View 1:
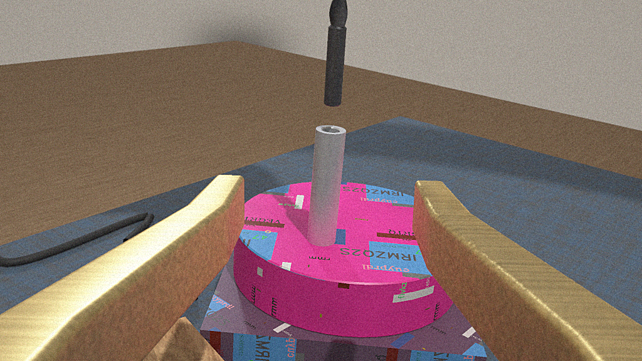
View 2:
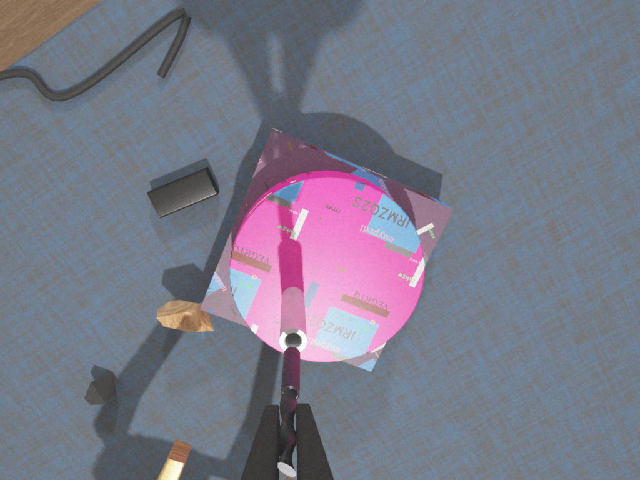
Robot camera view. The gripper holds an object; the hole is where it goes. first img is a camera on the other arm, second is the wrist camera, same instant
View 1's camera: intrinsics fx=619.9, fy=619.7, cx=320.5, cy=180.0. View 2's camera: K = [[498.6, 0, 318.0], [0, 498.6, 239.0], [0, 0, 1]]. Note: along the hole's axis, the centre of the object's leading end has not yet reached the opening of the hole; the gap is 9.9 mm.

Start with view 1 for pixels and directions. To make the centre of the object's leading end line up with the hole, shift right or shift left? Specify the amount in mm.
0.3 mm right
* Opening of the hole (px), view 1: (330,129)
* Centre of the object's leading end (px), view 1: (332,104)
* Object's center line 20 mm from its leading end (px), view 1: (335,51)
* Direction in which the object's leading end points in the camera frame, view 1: [-0.06, 0.92, 0.38]
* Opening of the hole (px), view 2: (293,341)
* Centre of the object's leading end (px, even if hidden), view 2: (292,353)
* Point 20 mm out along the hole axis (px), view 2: (293,365)
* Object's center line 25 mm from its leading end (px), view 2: (290,388)
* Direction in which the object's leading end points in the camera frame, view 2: [-0.03, -0.28, 0.96]
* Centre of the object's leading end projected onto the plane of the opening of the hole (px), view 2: (292,341)
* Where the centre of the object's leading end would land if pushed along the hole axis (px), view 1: (330,129)
